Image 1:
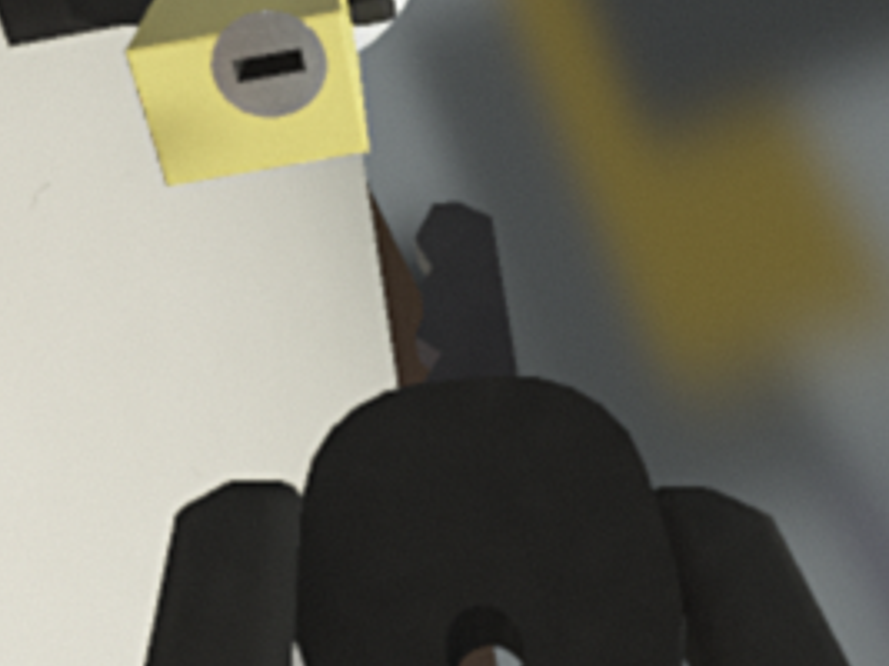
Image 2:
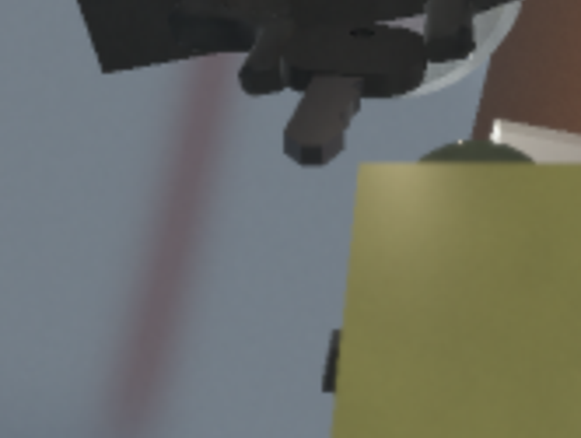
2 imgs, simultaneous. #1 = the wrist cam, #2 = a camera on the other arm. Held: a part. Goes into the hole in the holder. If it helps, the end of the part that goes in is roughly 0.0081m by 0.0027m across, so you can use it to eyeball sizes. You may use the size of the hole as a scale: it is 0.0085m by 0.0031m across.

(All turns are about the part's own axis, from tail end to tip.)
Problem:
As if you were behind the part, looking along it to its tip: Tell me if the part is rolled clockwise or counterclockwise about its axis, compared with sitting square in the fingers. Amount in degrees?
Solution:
Counterclockwise, 13°

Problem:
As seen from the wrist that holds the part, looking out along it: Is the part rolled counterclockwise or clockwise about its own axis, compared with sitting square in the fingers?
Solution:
Counterclockwise
